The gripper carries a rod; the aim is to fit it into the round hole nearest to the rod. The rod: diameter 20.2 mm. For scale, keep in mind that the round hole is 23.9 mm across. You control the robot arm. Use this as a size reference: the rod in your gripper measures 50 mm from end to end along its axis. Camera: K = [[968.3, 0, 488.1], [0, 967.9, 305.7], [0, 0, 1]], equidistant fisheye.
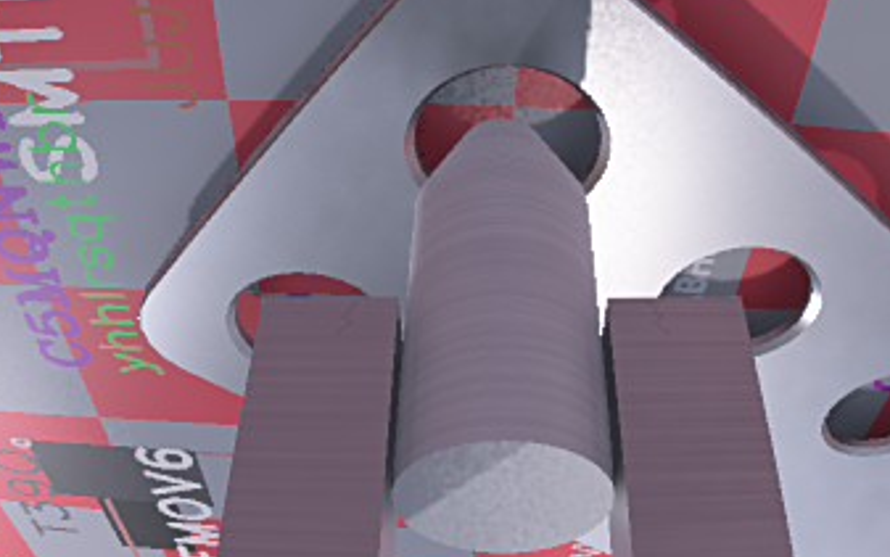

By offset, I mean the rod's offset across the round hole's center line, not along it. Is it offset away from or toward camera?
Toward

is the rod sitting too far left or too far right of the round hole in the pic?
too far left

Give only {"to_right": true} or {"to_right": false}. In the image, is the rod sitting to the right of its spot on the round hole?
{"to_right": false}
